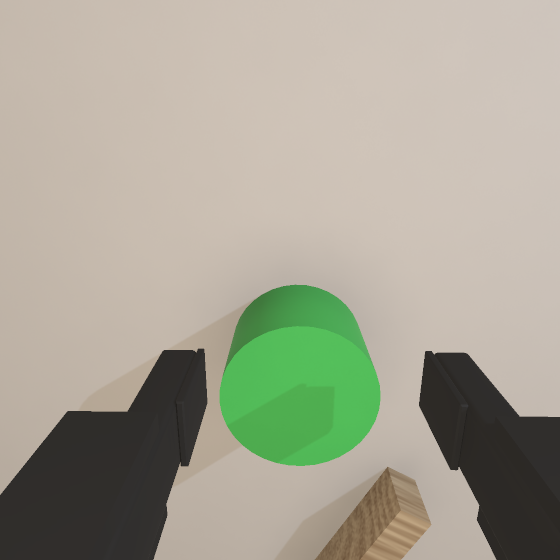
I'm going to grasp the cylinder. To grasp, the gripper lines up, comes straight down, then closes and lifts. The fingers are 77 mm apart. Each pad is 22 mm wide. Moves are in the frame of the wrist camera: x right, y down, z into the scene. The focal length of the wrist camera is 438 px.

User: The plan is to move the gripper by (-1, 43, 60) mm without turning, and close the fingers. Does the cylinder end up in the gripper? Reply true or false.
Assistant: false
